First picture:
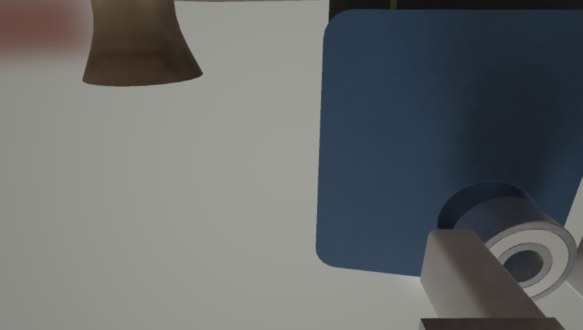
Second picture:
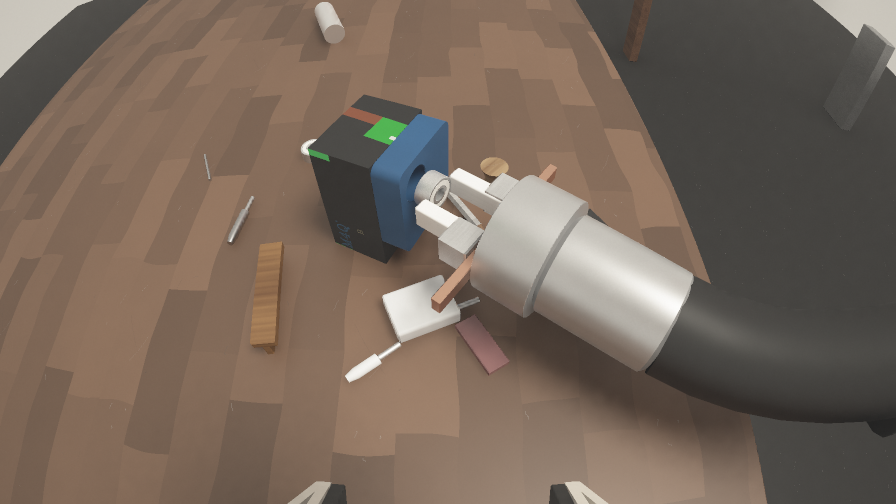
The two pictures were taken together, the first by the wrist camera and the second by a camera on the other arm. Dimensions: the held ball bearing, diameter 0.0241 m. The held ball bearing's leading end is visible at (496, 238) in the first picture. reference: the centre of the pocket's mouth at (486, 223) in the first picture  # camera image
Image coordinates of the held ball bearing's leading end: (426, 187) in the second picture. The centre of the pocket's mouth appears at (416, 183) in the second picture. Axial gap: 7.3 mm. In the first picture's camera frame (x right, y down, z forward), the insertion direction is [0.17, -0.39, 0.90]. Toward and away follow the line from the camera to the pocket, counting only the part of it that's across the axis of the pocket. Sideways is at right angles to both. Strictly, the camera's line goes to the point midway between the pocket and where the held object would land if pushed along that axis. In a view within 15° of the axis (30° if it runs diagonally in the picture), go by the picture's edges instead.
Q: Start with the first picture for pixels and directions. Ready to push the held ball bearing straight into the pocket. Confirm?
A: Not yet. Swing the held ball bearing's tail end 8° left and 6° towards the camera, pivoting on its leading end. Then slide it straight in.
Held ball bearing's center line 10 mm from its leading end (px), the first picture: (520, 264)
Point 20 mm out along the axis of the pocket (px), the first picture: (516, 272)
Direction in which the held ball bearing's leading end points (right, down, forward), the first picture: [-0.01, -0.40, 0.92]
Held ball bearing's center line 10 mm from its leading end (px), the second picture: (438, 194)
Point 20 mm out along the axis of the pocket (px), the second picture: (444, 193)
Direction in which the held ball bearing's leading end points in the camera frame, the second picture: [-0.80, -0.48, 0.36]
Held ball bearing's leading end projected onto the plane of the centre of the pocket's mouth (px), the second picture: (416, 183)
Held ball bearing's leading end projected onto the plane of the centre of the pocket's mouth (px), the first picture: (486, 222)
